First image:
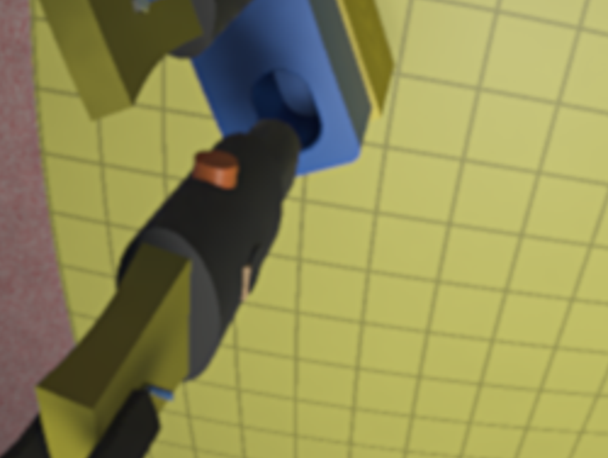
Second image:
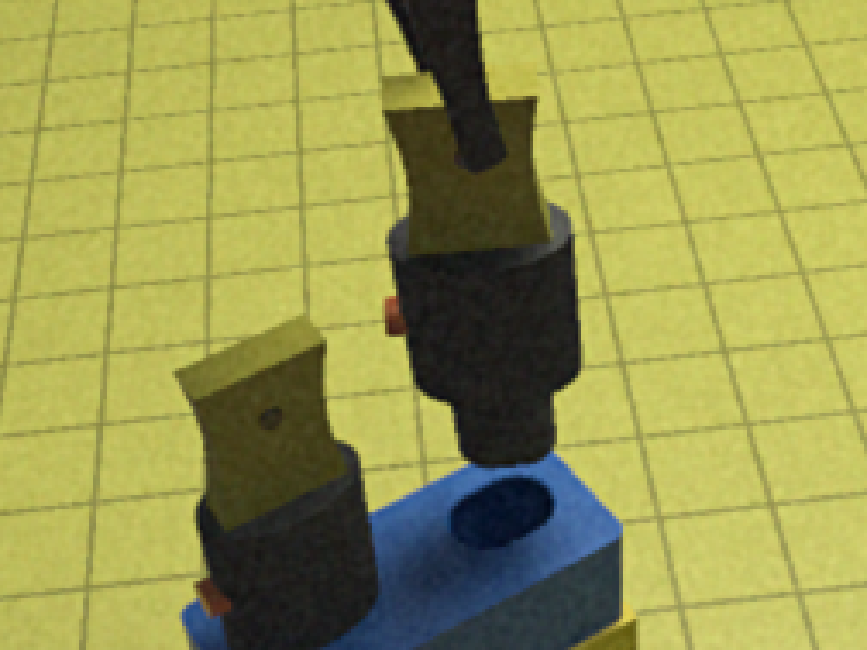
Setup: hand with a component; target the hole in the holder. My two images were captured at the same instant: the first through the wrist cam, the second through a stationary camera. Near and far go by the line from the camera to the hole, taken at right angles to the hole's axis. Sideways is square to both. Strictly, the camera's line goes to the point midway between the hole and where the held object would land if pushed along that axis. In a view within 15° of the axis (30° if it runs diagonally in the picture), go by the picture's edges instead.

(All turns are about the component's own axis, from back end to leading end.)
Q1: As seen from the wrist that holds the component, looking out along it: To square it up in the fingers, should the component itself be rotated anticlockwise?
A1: yes
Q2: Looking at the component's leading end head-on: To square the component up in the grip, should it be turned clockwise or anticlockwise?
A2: clockwise
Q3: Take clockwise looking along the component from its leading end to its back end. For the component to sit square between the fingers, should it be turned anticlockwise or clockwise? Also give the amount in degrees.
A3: clockwise, 21 degrees
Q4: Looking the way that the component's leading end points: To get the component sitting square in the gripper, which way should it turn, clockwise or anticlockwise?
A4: anticlockwise
